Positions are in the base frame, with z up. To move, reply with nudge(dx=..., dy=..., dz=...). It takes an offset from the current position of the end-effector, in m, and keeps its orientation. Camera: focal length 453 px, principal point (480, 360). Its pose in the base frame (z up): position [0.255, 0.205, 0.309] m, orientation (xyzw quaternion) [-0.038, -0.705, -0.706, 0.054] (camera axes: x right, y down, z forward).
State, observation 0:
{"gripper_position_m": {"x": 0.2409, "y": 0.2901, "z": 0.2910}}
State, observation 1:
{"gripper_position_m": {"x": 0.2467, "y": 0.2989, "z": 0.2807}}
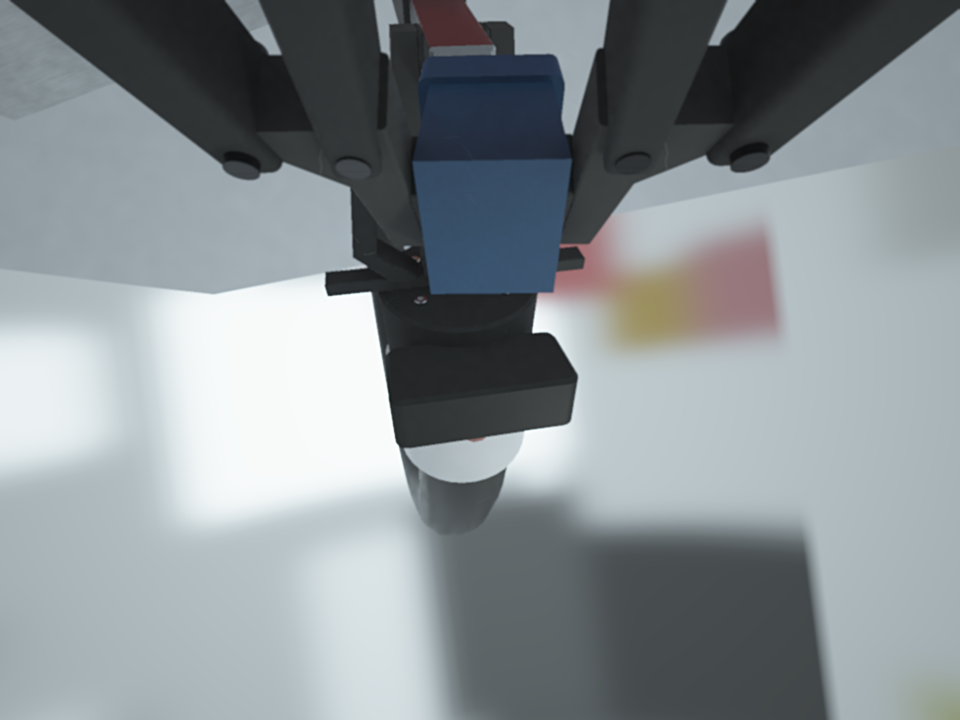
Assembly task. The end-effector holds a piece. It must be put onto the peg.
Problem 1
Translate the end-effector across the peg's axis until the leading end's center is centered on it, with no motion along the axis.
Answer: nudge(dx=0.0020, dy=-0.0003, dz=-0.0001)
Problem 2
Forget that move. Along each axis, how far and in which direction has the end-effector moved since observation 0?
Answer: {"x": 0.0058, "y": 0.0088, "z": -0.0103}
